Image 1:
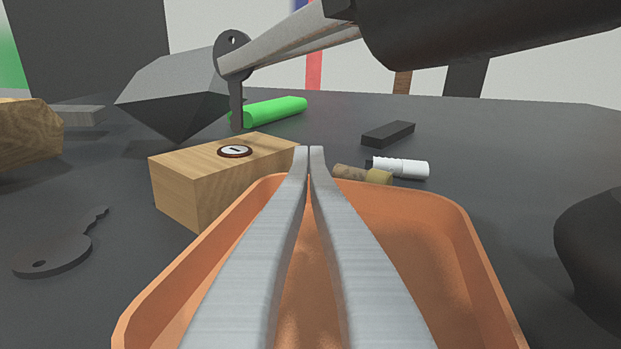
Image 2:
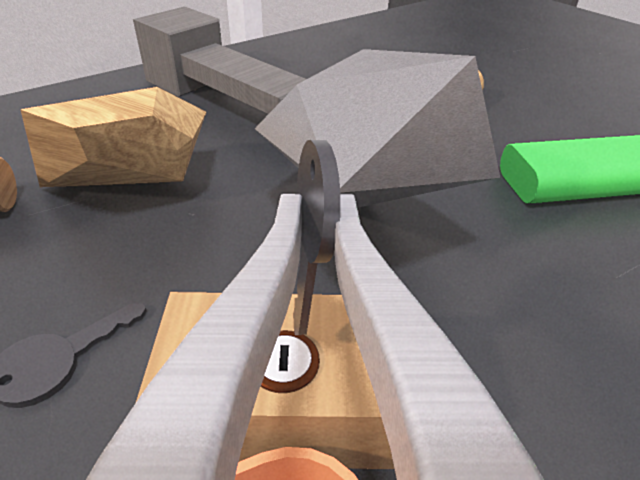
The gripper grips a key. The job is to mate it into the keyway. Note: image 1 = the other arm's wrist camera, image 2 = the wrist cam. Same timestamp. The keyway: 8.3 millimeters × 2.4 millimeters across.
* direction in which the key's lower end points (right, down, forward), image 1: [-0.03, 0.96, 0.27]
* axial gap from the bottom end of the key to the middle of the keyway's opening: 8.0 mm
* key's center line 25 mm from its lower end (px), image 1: [234, 84]
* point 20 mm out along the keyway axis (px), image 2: [281, 307]
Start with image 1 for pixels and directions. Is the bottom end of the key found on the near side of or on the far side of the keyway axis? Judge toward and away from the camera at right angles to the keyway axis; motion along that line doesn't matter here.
far side
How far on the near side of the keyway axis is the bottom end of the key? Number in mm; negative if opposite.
-4.3
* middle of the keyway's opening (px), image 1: [234, 149]
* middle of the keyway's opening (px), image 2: [283, 357]
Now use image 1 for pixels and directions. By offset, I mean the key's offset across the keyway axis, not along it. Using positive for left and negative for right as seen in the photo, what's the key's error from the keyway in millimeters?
-1.3 mm
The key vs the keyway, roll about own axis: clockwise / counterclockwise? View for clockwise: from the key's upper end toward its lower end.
counterclockwise
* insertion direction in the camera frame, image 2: [-0.03, 0.75, 0.66]
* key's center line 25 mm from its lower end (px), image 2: [309, 253]
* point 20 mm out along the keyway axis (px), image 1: [232, 112]
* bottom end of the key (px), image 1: [236, 132]
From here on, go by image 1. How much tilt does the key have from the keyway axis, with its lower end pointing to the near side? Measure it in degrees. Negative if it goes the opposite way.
8
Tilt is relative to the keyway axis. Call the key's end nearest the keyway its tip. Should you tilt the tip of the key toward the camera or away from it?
away
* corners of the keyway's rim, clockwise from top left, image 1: [228, 148], [231, 147], [241, 150], [238, 151]
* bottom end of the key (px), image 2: [298, 331]
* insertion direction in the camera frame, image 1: [-0.05, 0.92, 0.39]
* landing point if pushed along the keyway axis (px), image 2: [298, 349]
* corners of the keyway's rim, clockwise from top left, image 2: [280, 344], [289, 344], [287, 371], [278, 371]
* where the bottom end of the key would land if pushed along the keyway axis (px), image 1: [237, 147]
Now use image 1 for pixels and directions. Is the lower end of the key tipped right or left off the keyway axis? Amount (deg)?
left, 1°
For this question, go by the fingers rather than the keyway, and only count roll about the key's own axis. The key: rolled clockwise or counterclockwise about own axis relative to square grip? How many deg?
counterclockwise, 12°
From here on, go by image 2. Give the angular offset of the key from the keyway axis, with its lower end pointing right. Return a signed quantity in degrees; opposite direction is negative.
-6
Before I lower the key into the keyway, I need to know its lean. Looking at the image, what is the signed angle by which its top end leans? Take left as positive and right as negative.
-6°
